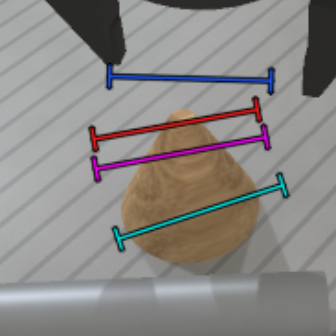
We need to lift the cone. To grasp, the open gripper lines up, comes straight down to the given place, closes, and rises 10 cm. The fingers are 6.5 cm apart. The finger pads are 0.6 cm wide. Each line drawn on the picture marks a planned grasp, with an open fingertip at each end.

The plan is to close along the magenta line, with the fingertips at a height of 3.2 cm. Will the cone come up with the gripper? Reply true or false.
true
